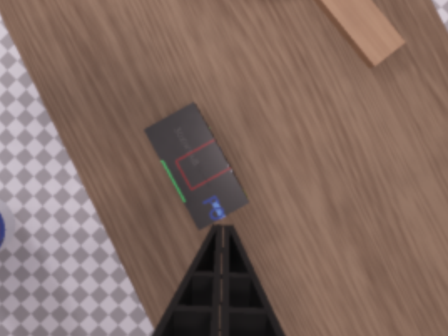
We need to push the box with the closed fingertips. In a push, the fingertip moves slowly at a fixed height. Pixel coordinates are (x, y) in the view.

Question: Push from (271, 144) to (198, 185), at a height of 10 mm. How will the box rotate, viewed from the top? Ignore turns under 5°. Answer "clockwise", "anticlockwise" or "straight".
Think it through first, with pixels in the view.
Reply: In the view, it goes mostly left.
The center of mass is at (197, 163).
The push's line passes below the center of mass.
Pushing left, below the center of mass, turns it clockwise.
Answer: clockwise
